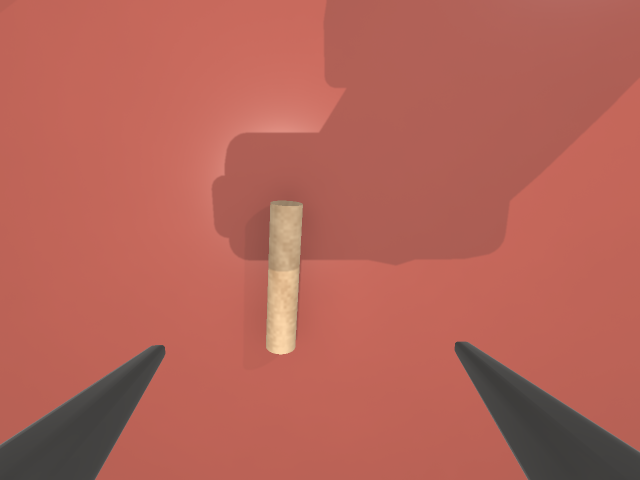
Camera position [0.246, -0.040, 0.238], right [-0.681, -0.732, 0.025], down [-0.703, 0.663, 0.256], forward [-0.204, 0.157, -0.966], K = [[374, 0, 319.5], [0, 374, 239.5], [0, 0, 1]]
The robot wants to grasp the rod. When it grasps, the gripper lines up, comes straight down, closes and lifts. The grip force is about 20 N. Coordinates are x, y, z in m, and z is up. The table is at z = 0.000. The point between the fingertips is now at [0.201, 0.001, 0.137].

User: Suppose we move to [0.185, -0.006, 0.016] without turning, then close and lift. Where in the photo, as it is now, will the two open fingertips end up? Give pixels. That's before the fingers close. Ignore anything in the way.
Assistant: [266, 254] and [408, 253]

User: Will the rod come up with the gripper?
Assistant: No

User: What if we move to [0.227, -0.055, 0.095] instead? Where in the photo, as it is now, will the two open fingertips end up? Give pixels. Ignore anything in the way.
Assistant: [254, 152] and [489, 152]

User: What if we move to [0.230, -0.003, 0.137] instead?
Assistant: [97, 276] and [406, 273]
